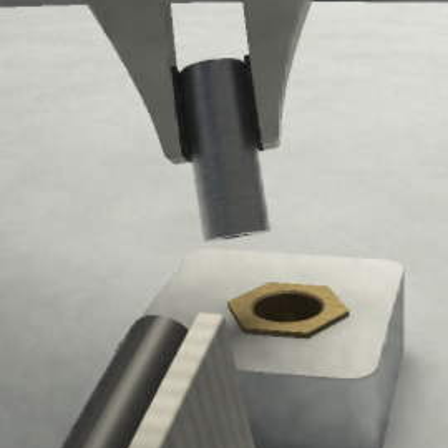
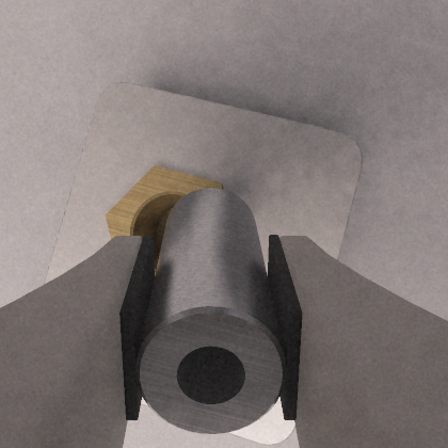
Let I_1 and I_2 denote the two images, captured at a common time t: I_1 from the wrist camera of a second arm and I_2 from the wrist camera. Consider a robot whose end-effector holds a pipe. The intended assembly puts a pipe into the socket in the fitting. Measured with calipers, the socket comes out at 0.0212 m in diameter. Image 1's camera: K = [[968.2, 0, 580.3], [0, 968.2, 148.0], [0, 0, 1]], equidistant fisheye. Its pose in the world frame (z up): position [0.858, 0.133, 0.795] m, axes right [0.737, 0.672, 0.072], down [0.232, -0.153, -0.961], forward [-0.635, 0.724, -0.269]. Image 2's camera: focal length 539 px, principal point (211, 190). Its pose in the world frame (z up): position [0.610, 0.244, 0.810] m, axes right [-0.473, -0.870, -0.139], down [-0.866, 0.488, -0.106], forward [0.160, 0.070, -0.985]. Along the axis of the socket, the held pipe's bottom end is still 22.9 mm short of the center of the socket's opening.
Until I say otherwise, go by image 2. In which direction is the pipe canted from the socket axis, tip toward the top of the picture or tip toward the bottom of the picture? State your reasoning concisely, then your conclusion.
Tip at (211, 231)
50 mm back along its center line: (211, 372)
If it were straight, that would be at (157, 218)
The difference has a component of 156.8 px toward the bottom of the picture
At about 7.7 px/mm, that's 156.8 / 7.7 = 20.4 mm
Its tail end leans asin(20.4 / 50) = 24° that way, so its tip points toward the top of the picture
=> Up

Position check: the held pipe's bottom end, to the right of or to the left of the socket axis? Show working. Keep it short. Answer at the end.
Tip at (211, 231), socket at (170, 233)
Gap along the axis ≈ 22.9 mm
Pushed straight in, it lands at (223, 233)
Its miss has a component of 52.2 px right
Scale that way ≈ 3.72 px/mm
Offset = 52.2 / 3.72 = 14.0 mm
=> Right

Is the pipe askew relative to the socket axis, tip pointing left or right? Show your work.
Tip at (211, 231)
50 mm back along its center line: (211, 372)
If it were straight, that would be at (157, 218)
The difference has a component of 47.2 px right
At about 7.46 px/mm, that's 47.2 / 7.46 = 6.3 mm
Its tail end leans asin(6.3 / 50) = 7° that way, so its tip points left
=> Left

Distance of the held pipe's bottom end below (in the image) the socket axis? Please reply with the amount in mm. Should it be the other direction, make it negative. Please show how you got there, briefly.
Tip at (211, 231), socket at (170, 233)
Gap along the axis ≈ 22.9 mm
Pushed straight in, it lands at (223, 233)
Its miss has a component of 0.9 px toward the bottom of the picture
Scale that way ≈ 3.78 px/mm
Offset = 0.9 / 3.78 = 0.2 mm
=> 0.2
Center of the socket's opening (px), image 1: (287, 305)
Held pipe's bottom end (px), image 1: (237, 236)
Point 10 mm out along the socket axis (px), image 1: (286, 275)
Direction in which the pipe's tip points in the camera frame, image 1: [0.19, 0.98, -0.08]
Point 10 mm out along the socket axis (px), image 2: (162, 232)
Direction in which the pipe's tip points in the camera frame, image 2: [0.00, -0.31, 0.95]
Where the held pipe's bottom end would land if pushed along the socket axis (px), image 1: (241, 307)
